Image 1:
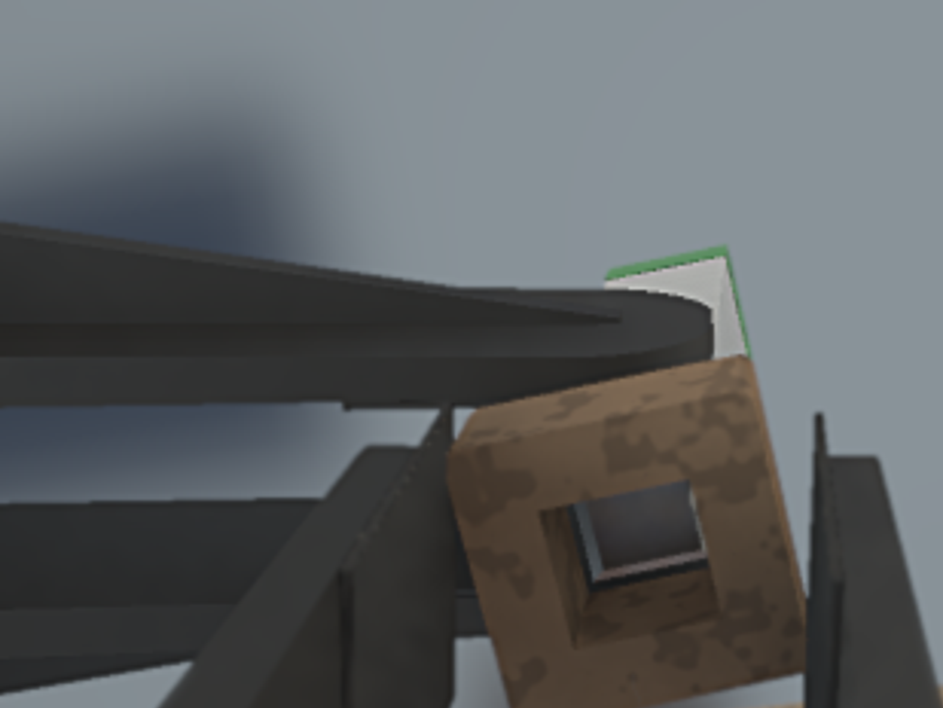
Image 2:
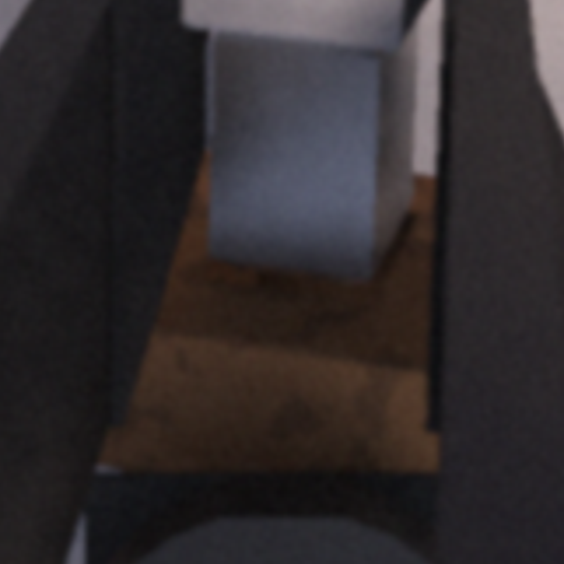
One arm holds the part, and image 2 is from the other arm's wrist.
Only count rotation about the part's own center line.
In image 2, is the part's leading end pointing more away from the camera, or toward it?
Toward

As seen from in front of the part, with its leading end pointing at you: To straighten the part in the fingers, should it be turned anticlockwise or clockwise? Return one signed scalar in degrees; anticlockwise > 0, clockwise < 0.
14

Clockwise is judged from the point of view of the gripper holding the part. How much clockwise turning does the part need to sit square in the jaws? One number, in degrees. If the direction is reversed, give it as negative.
14
